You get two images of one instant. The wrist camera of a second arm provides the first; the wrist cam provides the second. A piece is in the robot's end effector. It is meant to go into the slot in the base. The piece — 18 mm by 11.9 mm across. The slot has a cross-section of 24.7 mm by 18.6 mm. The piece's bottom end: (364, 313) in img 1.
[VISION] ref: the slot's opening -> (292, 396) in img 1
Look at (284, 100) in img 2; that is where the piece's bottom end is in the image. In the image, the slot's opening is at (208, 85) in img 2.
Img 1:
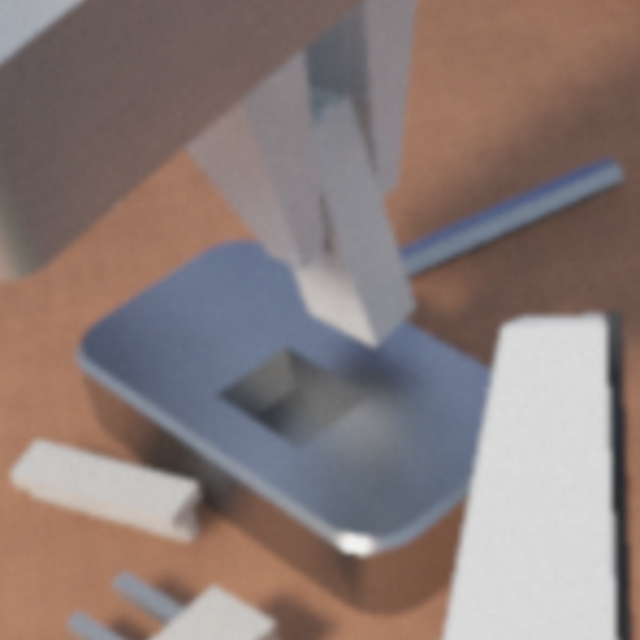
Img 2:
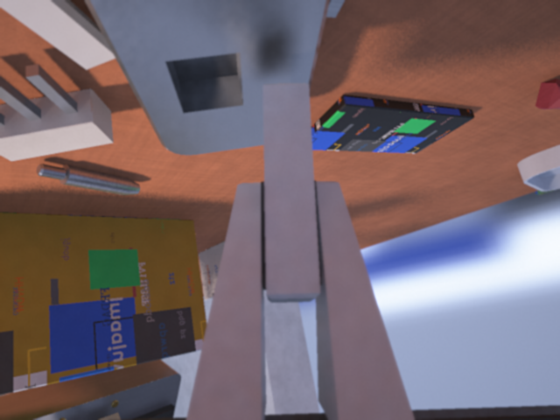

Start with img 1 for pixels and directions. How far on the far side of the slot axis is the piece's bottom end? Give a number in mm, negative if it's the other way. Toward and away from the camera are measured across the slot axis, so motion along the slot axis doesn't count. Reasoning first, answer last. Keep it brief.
Img 1: tip at (364, 313), slot at (292, 396)
Img 2: tip at (284, 100), slot at (208, 85)
Let g be the gap along the axis, d the offset away from img 1's camera, and s the offset to the right in img 1
s ≈ 16.7 mm
In img 1 it looks 12.8 mm out along the axis: 0.76 g + 0.65 d - 0.02 s = 12.8
In img 2 it looks 6.1 mm out along the axis: 0.83 g - 0.47 d + 0.32 s = 6.1
Solving: g = 7.4 mm, d = 11.5 mm
Answer: +11.5
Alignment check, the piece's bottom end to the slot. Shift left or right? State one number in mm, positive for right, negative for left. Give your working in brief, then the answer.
Tip at (364, 313), slot at (292, 396)
Gap along the axis ≈ 7.5 mm
Pushed straight in, it lands at (369, 342)
Its miss has a component of 85.4 px right
Scale that way ≈ 5.12 px/mm
Offset = 85.4 / 5.12 = 16.7 mm
Answer: -16.7
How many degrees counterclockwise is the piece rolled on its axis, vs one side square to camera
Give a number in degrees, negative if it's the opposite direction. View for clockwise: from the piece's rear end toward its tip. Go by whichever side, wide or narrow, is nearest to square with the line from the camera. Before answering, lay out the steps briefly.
Across its tip, its midline runs from (347, 329) to (381, 297)
Square to the camera, that would run from (339, 322) to (388, 304)
So it's rolled about 33° counterclockwise
Answer: +33
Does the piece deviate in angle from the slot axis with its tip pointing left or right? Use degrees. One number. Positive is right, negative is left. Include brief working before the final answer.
Tip at (364, 313)
30 mm back along its center line: (324, 201)
If it were straight, that would be at (343, 188)
The difference has a component of 21.0 px left
At about 5.44 px/mm, that's 21.0 / 5.44 = 3.9 mm
Its rear end leans asin(3.9 / 30) = 7° that way, so its tip points right
Answer: +7
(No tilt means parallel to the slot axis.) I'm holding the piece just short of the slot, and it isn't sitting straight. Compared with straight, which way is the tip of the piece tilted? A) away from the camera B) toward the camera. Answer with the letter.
A
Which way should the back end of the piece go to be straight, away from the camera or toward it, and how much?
Away from the camera, 5 degrees.
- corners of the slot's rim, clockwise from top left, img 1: (215, 395), (286, 346), (370, 396), (299, 449)
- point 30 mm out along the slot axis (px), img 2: (224, 185)
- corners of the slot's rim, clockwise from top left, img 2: (165, 61), (240, 52), (243, 105), (183, 113)
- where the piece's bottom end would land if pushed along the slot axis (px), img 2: (280, 77)
